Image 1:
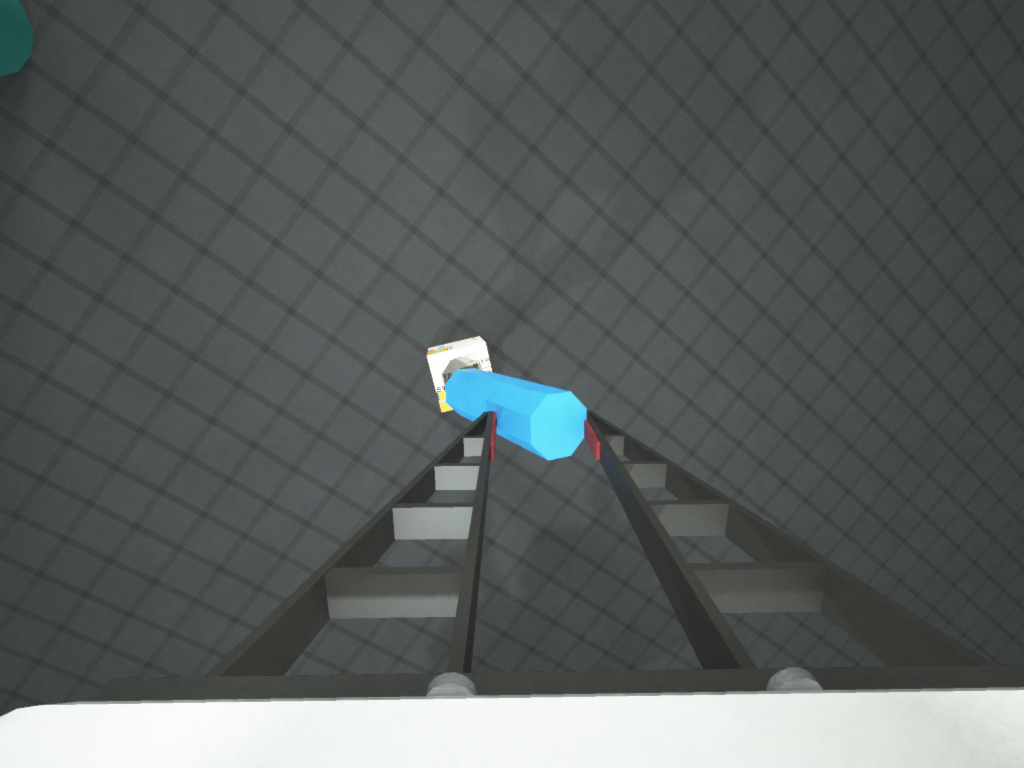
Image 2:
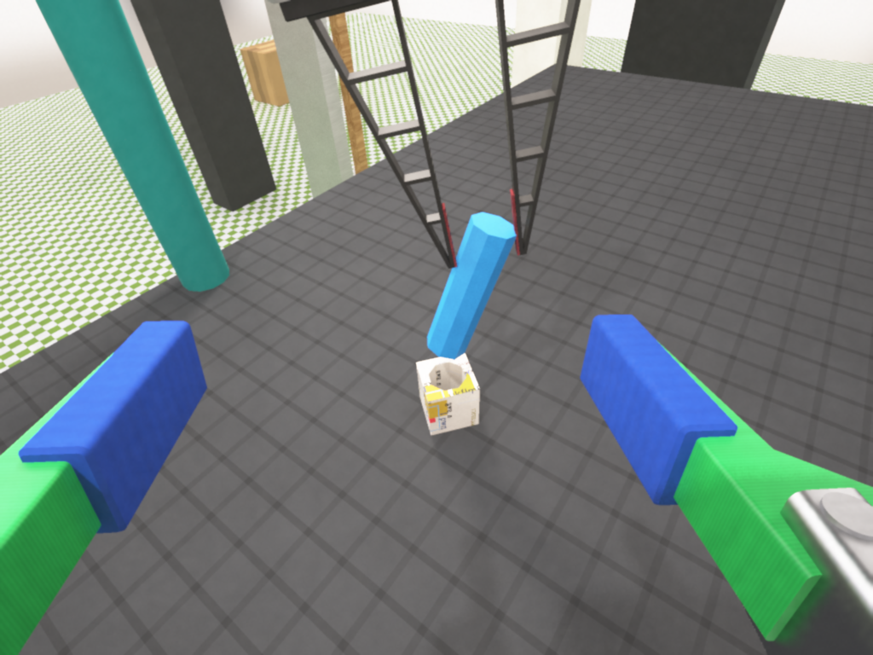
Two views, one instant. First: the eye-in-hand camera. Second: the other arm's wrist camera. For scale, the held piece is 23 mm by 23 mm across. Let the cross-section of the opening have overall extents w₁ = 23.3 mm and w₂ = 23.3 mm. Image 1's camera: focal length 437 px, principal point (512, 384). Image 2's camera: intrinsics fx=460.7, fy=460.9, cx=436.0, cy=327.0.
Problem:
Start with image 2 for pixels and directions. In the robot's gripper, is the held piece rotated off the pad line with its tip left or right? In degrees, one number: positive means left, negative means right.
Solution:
28
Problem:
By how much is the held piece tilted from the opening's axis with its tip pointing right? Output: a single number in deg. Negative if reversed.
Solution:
-19
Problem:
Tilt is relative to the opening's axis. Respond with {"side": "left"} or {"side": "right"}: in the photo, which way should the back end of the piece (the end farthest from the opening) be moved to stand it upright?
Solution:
{"side": "left"}
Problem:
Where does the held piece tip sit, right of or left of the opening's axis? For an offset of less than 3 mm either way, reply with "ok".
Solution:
ok
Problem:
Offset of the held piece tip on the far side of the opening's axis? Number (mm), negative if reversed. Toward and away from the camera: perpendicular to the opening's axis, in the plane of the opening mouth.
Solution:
-1
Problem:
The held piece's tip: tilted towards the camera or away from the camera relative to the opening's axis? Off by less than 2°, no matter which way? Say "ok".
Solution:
Towards
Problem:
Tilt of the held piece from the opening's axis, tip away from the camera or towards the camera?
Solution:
Towards
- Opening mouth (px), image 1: (463, 377)
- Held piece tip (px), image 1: (466, 391)
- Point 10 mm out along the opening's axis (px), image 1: (464, 380)
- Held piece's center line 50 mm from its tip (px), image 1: (513, 408)
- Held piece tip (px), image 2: (445, 345)
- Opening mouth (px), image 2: (447, 375)
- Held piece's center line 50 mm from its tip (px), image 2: (472, 279)
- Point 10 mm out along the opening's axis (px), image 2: (446, 365)
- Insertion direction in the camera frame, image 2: [0.04, 0.72, 0.69]
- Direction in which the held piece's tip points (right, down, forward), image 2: [-0.28, 0.74, 0.62]
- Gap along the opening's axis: 30 mm
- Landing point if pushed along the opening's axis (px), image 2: (447, 377)
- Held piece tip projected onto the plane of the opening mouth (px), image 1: (463, 380)
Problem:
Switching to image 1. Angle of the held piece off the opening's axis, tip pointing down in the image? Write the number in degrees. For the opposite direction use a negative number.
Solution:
3
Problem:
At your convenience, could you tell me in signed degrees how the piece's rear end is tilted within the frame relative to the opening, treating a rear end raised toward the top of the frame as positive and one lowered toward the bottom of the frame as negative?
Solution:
+3°
